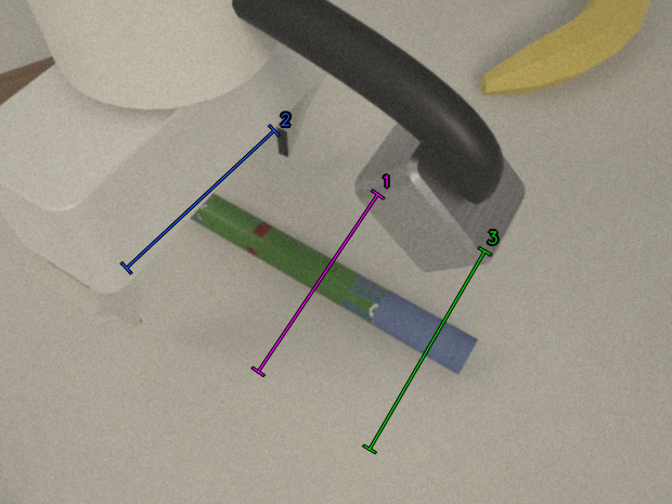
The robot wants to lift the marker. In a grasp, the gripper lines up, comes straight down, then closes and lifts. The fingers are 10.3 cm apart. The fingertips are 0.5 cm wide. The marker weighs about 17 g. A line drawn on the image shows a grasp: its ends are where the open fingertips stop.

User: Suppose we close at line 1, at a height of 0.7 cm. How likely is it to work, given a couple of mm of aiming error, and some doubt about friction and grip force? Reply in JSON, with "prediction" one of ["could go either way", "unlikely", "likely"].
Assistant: {"prediction": "likely"}
